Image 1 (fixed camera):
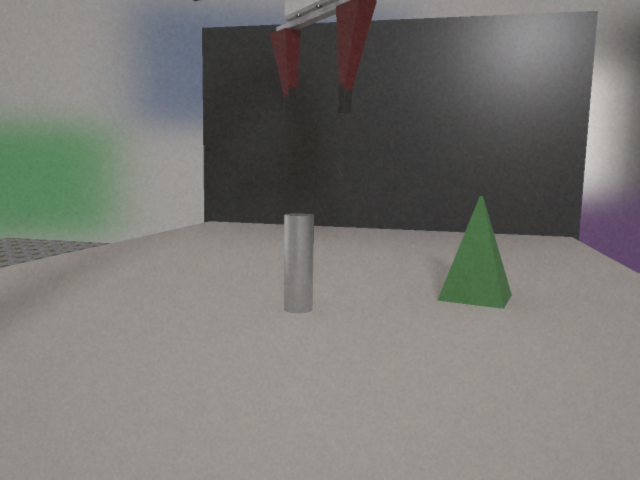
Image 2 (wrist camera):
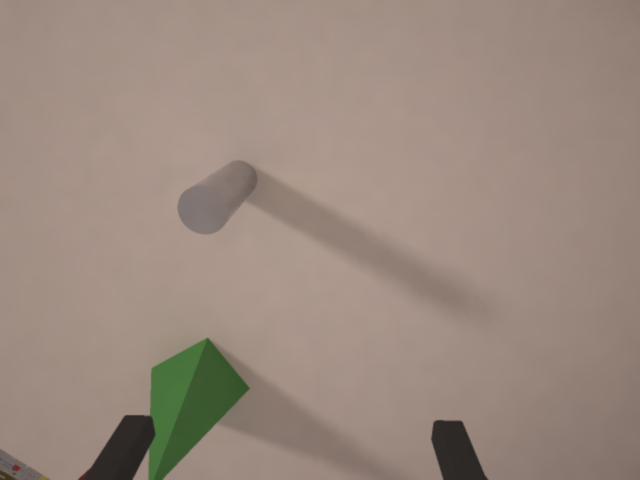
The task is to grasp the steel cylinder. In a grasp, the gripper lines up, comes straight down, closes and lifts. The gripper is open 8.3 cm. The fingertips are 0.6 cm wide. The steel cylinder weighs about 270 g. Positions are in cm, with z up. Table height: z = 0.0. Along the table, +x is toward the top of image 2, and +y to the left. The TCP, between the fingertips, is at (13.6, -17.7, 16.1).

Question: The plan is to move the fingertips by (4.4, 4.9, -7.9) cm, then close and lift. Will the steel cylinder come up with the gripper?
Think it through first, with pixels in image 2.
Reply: Open fingertips: (108, 210) and (289, 211)
Their height above the table: 8.2 cm
Way in: clear.
Between the pads: nothing. They close 0.4 cm short of it.
Answer: No.

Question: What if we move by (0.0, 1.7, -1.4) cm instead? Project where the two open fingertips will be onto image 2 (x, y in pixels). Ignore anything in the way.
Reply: (120, 391) and (368, 395)

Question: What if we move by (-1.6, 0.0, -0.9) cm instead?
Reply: (173, 439) and (419, 444)

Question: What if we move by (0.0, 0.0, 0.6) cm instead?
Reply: (145, 442) and (437, 447)
